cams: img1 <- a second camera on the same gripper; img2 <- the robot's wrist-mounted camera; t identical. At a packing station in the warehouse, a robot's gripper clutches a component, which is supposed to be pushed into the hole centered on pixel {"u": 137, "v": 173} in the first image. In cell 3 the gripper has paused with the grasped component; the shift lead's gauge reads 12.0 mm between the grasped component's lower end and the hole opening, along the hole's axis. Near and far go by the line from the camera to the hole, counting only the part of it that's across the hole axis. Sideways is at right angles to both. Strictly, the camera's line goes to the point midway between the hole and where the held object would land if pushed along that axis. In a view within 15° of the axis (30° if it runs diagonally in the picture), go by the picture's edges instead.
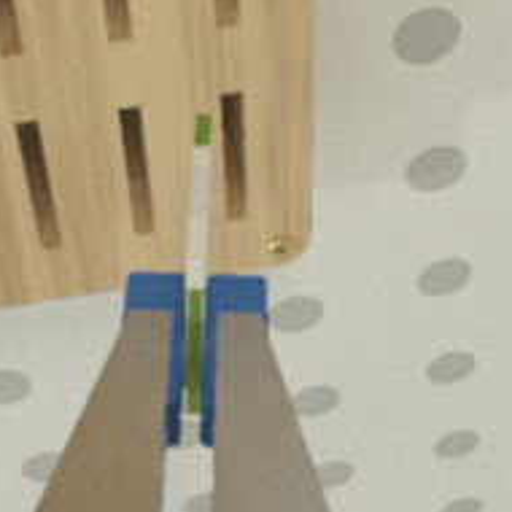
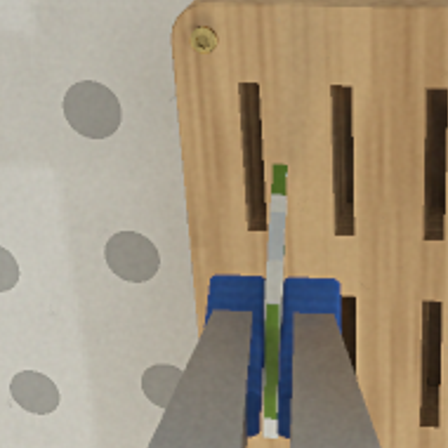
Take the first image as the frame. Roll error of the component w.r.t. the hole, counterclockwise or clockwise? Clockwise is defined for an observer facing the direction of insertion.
Clockwise
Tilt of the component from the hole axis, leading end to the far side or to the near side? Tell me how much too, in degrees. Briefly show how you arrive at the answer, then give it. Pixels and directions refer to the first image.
Leading end at [201, 189]
30 mm back along its center line: [194, 331]
If it were straight, that would be at [239, 357]
The difference has a component of 28.3 px to the near side
At about 5.3 px/mm, that's 28.3 / 5.3 = 5.3 mm
Its back end leans asin(5.3 / 30) = 10° that way, so its leading end points to the far side
Answer: Far side, 10°
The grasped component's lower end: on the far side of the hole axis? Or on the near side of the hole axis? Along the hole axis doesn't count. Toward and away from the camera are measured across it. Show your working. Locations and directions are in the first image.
The first image: leading end at [201, 189], hole at [137, 173]
The second image: leading end at [278, 231], hole at [342, 163]
Let g be the gap along the axis, d the offset away from the first image's camera, and s the offset to the right in the first image
s ≈ 8.5 mm
In the first image it looks 3.6 mm out along the axis: 0.67 g + 0.74 d - 0.03 s = 3.6
In the second image it looks 13.2 mm out along the axis: 0.41 g - 0.82 d + 0.4 s = 13.2
Solving: g = 12.2 mm, d = -5.8 mm
Answer: Near side
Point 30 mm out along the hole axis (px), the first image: [164, 327]
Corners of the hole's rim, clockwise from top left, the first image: [117, 108], [141, 105], [155, 232], [134, 235]
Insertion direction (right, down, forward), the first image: [-0.16, -0.73, 0.66]
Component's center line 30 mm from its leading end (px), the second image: [271, 363]
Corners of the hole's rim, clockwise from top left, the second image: [330, 85], [352, 85], [354, 236], [334, 235]
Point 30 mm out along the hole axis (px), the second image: [306, 249]
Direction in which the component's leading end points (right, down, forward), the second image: [0.02, -0.63, 0.78]
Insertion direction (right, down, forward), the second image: [0.20, -0.48, 0.85]
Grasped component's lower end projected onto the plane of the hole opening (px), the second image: [294, 198]
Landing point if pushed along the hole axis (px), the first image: [189, 132]
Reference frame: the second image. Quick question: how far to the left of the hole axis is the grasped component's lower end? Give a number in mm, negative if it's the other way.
4.7
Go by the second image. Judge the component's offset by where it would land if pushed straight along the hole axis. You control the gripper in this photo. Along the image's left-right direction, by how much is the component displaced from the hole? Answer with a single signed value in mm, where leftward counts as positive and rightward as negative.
+4.7 mm
